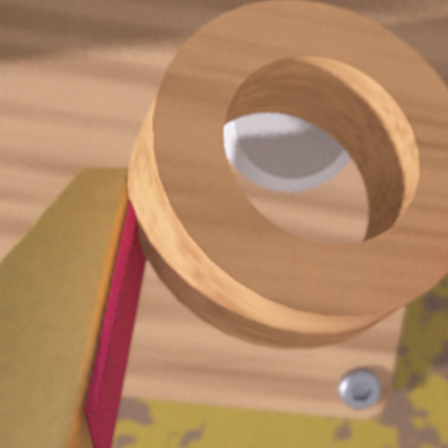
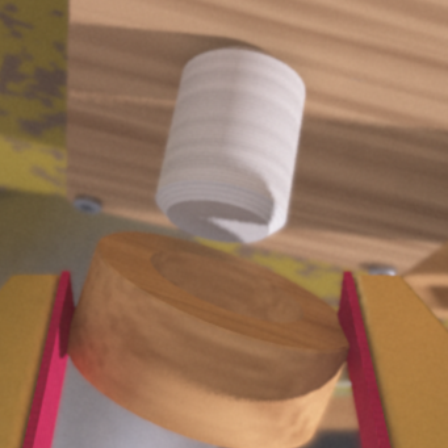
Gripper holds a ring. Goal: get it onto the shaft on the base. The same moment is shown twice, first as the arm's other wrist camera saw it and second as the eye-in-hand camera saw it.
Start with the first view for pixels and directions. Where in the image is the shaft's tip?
(294, 119)
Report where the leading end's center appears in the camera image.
(282, 196)
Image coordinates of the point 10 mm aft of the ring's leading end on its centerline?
(313, 159)
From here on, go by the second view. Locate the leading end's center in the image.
(227, 284)
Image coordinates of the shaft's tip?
(217, 222)
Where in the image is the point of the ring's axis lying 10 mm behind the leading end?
(201, 352)
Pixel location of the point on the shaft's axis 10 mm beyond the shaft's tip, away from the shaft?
(205, 288)
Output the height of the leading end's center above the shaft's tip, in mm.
11.3 mm
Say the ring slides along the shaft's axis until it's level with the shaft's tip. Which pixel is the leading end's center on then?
(241, 205)
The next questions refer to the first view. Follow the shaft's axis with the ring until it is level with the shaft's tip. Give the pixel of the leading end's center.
(269, 178)
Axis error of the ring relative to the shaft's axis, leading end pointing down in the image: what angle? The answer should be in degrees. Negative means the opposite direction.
32
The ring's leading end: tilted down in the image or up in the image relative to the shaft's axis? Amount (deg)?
Down, 32°
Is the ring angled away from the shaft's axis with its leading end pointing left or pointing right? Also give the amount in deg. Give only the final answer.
Left, 11°
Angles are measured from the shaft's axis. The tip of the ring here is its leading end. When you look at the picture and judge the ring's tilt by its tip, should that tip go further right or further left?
The tip should go further right.
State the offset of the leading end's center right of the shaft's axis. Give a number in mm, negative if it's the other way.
-3.2
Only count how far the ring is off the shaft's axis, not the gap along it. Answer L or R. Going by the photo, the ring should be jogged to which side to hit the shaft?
R
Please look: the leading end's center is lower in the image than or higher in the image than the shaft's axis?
Lower
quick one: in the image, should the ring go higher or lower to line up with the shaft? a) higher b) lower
a
